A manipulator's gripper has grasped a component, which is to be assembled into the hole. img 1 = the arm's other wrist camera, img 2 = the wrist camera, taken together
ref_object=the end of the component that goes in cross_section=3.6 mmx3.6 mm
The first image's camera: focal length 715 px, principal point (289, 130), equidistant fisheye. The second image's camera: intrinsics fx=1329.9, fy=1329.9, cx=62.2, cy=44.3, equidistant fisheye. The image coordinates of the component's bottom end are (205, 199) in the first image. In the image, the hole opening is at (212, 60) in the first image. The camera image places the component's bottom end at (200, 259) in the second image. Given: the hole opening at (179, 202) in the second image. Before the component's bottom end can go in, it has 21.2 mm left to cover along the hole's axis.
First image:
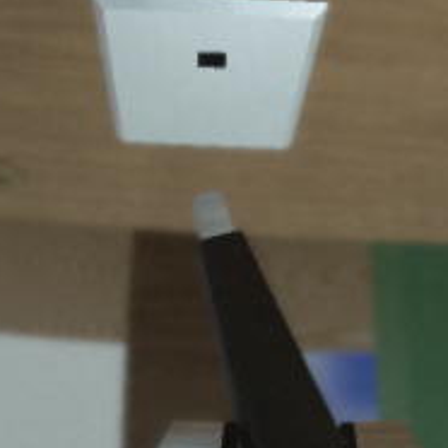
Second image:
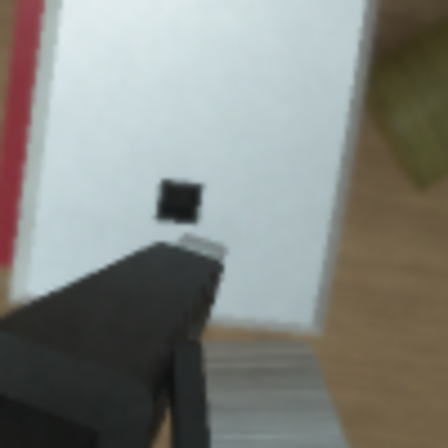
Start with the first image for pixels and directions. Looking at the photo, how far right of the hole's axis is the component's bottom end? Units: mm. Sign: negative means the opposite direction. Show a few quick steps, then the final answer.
Leading end at (205, 199), hole at (212, 60)
Gap along the axis ≈ 21.2 mm
Pushed straight in, it lands at (211, 64)
Its miss has a component of 0.3 px left
Scale that way ≈ 6.89 px/mm
Offset = 0.3 / 6.89 = 0.0 mm
Answer: 0.0
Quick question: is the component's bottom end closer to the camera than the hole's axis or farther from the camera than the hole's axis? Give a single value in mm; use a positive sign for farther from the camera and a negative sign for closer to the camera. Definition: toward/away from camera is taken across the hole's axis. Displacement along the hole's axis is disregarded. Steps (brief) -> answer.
The first image: leading end at (205, 199), hole at (212, 60)
The second image: leading end at (200, 259), hole at (179, 202)
Let g be the gap along the axis, d the offset away from the first image's camera, and s the offset to the right in the first image
s ≈ 0.0 mm
In the first image it looks 18.2 mm out along the axis: 0.83 g + 0.56 d = 18.2
In the second image it looks 4.9 mm out along the axis: 0.28 g - 0.89 d - 0.37 s = 4.9
Solving: g = 21.2 mm, d = 1.1 mm
Answer: 1.1
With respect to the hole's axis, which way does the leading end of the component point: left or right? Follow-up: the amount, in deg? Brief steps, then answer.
Leading end at (205, 199)
30 mm back along its center line: (280, 418)
If it were straight, that would be at (199, 430)
The difference has a component of 81.2 px right
At about 8.43 px/mm, that's 81.2 / 8.43 = 9.6 mm
Its back end leans asin(9.6 / 30) = 19° that way, so its leading end points left
Answer: Left, 19 degrees
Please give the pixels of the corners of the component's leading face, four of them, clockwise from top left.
(193, 196), (220, 190), (216, 202), (190, 207)
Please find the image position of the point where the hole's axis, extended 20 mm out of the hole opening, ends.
(206, 187)
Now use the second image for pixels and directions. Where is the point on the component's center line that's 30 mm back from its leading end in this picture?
(79, 391)
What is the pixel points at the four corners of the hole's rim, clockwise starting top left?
(160, 178), (203, 183), (197, 225), (154, 220)
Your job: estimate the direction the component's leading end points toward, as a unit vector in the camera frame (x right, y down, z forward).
[0.33, -0.11, 0.94]
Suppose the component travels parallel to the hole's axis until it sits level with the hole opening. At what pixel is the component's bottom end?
(181, 191)
